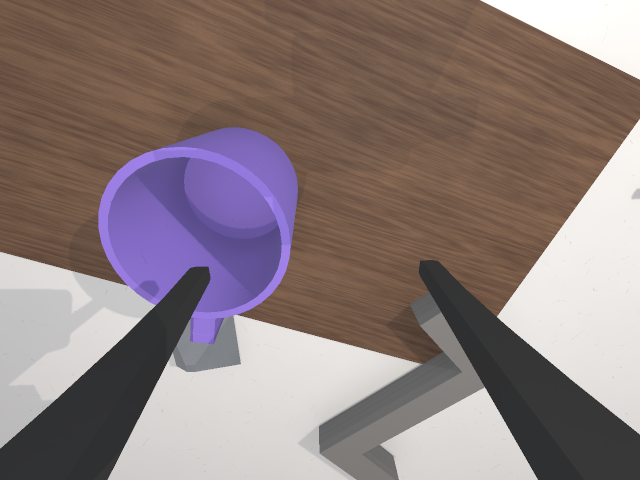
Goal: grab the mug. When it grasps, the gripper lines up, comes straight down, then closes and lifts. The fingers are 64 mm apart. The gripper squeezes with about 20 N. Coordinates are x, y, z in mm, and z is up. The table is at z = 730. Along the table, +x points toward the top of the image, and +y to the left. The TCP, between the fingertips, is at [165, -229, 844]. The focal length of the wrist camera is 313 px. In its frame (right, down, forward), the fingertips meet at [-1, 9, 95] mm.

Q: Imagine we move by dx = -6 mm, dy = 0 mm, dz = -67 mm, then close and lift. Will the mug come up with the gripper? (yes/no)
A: yes

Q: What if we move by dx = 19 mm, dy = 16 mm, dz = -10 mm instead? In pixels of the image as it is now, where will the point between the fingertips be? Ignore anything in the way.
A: [261, 199]

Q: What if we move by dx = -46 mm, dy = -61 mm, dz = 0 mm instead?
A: [480, 376]

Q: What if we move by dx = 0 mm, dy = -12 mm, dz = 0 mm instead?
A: [353, 268]

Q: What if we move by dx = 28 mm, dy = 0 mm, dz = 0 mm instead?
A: [314, 180]
